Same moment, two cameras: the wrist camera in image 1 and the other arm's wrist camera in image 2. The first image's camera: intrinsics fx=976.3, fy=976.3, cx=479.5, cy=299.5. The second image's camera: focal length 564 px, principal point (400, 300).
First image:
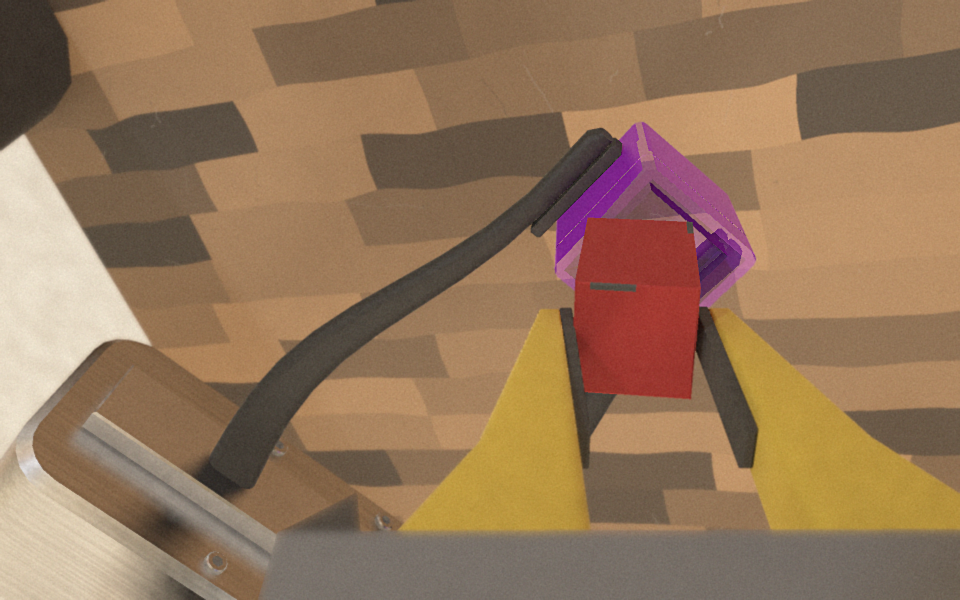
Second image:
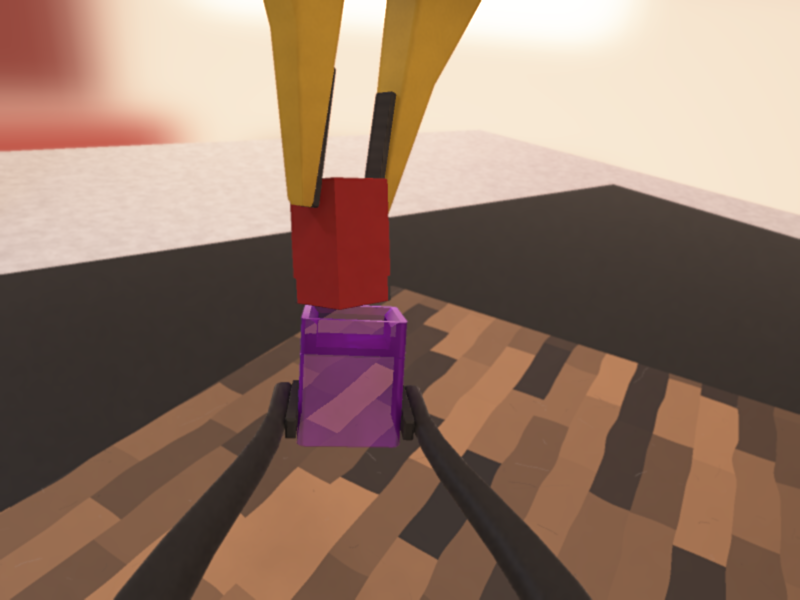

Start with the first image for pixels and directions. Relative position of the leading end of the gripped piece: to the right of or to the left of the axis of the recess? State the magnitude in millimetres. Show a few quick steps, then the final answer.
Tip at (636, 267), recess at (654, 265)
Gap along the axis ≈ 2.6 mm
Pushed straight in, it lands at (635, 261)
Its miss has a component of 17.3 px left
Scale that way ≈ 6.26 px/mm
Offset = 17.3 / 6.26 = 2.8 mm
So: 2.8 mm left
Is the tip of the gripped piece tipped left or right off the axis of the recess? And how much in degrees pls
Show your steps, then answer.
Tip at (636, 267)
20 mm back along its center line: (634, 316)
If it were straight, that would be at (645, 322)
The difference has a component of 9.1 px left
At about 7.17 px/mm, that's 9.1 / 7.17 = 1.3 mm
Its back end leans asin(1.3 / 20) = 4° that way, so its tip points right
So: 4 deg right
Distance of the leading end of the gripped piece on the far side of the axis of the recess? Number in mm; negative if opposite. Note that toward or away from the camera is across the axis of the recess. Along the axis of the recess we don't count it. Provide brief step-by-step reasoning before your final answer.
The first image: tip at (636, 267), recess at (654, 265)
The second image: tip at (343, 302), recess at (353, 312)
Let g be the gap along the axis, d the offset away from the first image's camera, and s the offset to the right in the first image
s ≈ -2.8 mm
In the first image it looks -0.1 mm out along the axis: 0.39 g + 0.92 d + 0.02 s = -0.1
In the second image it looks 2.3 mm out along the axis: 0.99 g - 0.09 d + 0.13 s = 2.3
Solving: g = 2.6 mm, d = -1.1 mm
So: -1.1
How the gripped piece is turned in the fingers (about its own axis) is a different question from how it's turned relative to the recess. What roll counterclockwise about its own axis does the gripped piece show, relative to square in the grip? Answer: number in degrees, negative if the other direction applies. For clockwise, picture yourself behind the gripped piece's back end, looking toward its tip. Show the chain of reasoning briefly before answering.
Across its tip, its midline runs from (585, 265) to (688, 270)
Square in the fingers, that would run from (585, 265) to (688, 269)
So it's rolled about 0°
So: 0
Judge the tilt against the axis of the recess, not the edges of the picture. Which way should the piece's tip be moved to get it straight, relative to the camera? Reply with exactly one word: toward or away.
toward
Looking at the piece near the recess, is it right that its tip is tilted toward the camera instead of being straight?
No
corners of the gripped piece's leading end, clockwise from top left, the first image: (587, 216), (692, 221), (684, 317), (584, 311)
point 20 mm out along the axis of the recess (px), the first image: (664, 318)
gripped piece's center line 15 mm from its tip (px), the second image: (340, 239)
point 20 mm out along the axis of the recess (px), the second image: (357, 229)
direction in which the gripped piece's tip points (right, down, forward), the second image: [0.02, 0.99, 0.16]
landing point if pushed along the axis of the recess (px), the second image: (342, 312)
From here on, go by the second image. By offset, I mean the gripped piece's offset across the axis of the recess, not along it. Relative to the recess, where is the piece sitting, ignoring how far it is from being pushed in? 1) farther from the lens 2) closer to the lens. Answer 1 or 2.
2
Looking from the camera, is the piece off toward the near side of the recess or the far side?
Near side
